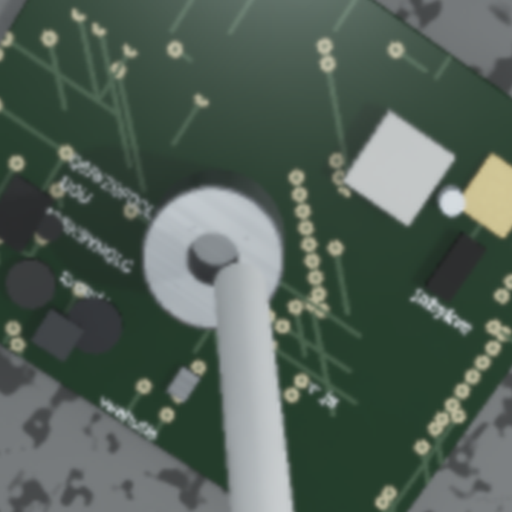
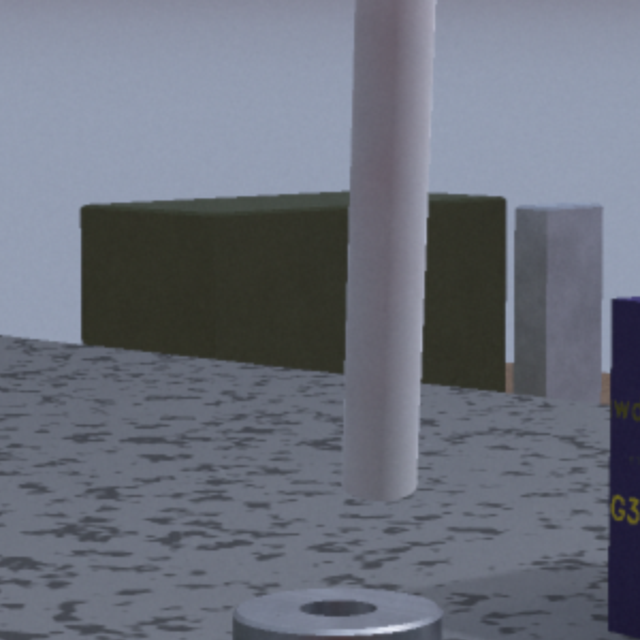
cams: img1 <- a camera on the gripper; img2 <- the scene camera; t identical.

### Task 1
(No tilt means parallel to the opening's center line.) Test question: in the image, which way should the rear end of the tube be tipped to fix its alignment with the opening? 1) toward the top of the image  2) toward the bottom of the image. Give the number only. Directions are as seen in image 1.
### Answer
1
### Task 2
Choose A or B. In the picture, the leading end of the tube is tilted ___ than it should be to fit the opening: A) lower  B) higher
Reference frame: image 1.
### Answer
B
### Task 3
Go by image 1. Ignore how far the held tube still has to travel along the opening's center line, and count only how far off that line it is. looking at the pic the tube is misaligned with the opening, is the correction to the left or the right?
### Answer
to the left
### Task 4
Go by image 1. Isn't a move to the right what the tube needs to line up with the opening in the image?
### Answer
No
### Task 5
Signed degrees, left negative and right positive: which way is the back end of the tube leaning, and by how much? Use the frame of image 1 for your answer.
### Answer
+4°
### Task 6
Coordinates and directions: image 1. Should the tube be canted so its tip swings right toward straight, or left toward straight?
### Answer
Right
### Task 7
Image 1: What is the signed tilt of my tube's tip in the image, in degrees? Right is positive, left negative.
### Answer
-4°
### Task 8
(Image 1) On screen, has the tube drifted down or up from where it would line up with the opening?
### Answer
Down
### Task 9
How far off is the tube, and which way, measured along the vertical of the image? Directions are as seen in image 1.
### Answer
1.4 mm toward the bottom
